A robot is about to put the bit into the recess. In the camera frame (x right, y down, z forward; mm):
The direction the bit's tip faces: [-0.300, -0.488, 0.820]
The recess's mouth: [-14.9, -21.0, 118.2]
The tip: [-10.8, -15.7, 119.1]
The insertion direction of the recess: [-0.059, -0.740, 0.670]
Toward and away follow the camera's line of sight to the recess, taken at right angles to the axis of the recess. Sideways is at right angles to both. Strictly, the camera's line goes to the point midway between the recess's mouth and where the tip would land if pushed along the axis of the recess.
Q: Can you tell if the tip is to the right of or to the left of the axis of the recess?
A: right
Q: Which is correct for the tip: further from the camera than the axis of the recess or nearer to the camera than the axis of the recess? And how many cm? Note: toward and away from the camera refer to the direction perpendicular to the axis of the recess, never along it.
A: further, 0.37 cm
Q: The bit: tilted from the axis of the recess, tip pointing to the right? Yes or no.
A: no
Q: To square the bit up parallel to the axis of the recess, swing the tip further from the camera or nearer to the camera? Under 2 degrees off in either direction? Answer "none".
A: nearer
